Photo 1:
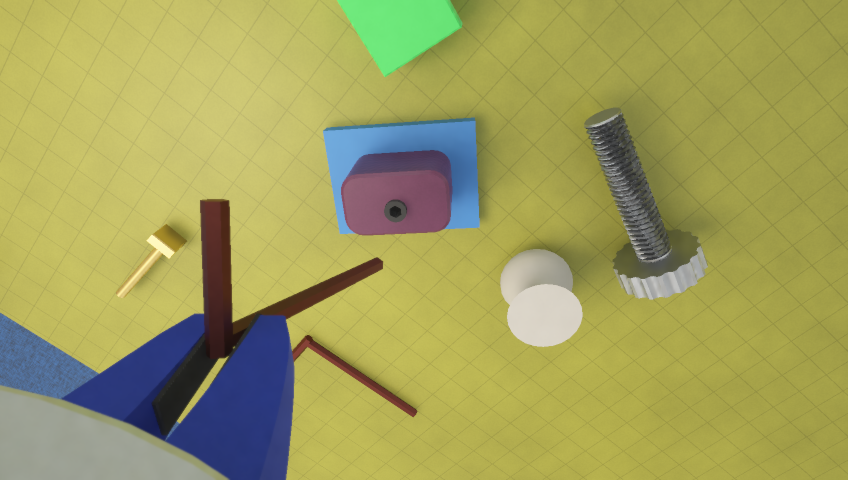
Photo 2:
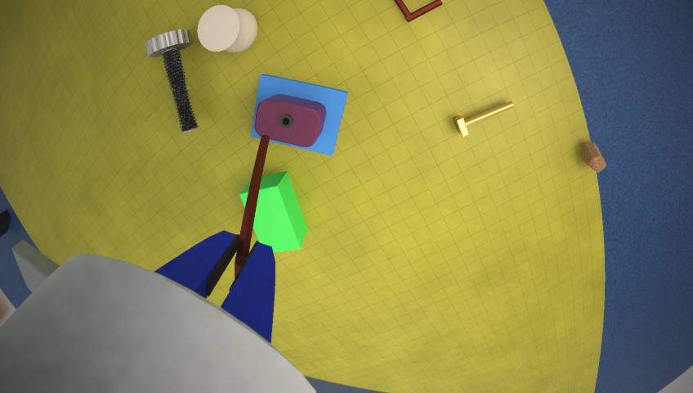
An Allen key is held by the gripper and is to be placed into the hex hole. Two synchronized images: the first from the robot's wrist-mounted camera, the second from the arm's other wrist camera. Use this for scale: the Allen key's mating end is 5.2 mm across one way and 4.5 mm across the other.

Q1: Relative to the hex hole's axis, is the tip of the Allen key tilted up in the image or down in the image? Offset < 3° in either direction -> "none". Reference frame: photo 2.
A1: Up

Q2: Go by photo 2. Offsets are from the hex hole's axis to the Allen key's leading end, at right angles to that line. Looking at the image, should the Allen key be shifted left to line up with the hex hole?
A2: Yes

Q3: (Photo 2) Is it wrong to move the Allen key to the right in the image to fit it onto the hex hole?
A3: Yes

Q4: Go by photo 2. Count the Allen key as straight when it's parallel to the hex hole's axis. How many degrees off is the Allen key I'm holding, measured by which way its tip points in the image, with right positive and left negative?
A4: -8°

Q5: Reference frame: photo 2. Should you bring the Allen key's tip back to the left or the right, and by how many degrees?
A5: The right, 8°

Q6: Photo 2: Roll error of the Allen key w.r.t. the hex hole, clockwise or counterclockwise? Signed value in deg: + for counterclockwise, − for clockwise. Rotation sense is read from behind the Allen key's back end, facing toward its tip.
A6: -4
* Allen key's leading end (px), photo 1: (377, 264)
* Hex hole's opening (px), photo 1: (395, 211)
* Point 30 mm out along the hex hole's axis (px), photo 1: (385, 243)
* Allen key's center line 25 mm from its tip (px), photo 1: (343, 280)
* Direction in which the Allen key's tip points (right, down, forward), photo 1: [0.31, -0.15, 0.94]
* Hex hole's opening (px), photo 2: (285, 121)
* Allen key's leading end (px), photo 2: (265, 138)
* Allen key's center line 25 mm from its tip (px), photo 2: (258, 167)
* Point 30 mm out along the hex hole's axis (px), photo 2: (272, 132)
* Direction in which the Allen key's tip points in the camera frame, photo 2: [-0.08, -0.70, 0.71]
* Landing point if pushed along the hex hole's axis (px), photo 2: (286, 120)
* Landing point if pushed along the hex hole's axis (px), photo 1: (393, 213)

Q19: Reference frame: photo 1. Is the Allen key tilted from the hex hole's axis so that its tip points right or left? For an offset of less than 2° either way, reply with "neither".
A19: Right
